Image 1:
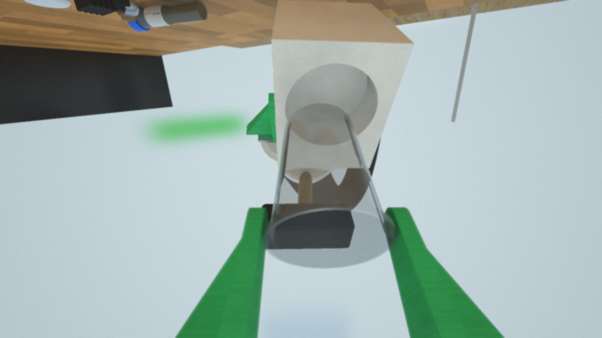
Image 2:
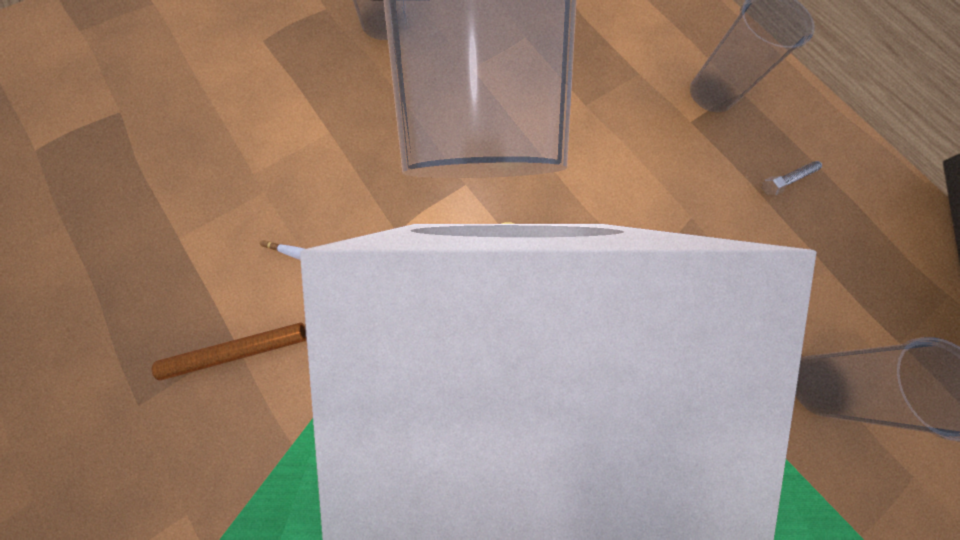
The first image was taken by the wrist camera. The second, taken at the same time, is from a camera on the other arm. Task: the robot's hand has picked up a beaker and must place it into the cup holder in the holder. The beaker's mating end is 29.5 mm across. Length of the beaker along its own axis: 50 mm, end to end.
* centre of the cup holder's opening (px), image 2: [514, 229]
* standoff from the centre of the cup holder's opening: 10.8 mm
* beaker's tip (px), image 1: [318, 133]
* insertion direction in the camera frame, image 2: [0.00, 0.99, 0.16]
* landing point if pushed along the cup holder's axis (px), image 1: [316, 119]
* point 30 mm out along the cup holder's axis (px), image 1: [341, 155]
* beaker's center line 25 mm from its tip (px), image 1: [322, 177]
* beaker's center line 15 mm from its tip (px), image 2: [482, 84]
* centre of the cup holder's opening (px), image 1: [331, 110]
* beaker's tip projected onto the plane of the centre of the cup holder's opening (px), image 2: [484, 231]
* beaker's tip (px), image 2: [484, 171]
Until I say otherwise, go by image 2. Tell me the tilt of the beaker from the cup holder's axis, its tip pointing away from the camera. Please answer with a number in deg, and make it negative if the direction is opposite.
1
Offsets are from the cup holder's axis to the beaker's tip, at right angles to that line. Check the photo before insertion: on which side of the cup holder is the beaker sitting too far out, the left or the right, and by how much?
The left, 5.8 mm
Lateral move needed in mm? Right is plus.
5.8 mm
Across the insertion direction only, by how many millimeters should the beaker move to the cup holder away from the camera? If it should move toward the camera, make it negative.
+5.3 mm
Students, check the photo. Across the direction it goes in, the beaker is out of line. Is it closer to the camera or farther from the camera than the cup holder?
Closer
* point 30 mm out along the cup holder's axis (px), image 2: [516, 69]
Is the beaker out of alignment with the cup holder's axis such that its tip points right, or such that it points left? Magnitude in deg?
2° right
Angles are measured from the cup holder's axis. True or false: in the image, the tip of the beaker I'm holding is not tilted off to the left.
True
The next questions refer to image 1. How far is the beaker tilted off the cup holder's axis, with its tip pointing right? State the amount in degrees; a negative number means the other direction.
2
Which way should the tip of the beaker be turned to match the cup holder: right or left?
Left
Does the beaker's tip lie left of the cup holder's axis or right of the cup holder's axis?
left
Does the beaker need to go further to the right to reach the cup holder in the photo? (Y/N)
Y
